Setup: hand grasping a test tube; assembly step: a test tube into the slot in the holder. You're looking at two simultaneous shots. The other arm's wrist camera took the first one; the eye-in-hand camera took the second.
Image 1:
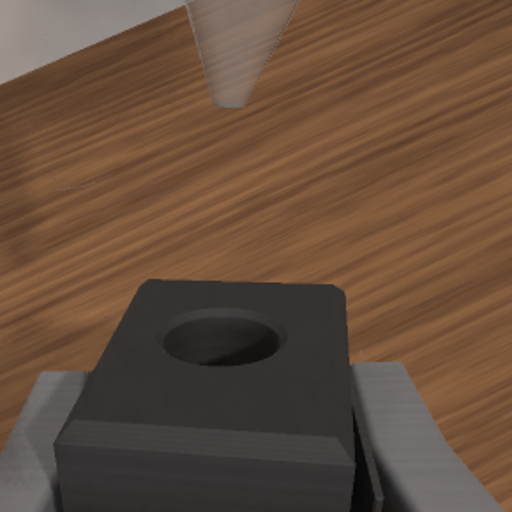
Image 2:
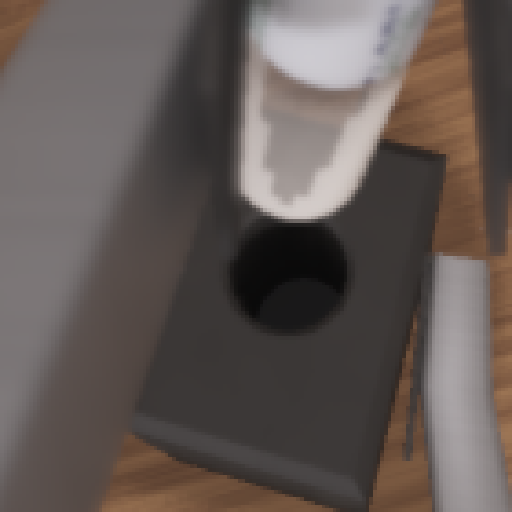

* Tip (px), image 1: (228, 105)
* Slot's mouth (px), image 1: (221, 334)
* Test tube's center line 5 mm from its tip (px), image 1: (234, 55)
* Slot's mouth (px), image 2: (287, 268)
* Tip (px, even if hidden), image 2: (289, 182)
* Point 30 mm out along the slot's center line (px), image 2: (273, 214)
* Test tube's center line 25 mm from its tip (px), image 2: (306, 114)
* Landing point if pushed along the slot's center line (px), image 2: (299, 232)
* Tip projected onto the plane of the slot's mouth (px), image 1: (227, 319)

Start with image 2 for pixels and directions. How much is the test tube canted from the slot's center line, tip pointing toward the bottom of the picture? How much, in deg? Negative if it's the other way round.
1

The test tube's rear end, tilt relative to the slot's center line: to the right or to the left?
Right

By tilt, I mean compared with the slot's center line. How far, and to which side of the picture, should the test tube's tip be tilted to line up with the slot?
7° to the right

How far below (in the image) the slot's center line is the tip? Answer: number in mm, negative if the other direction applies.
-4.3
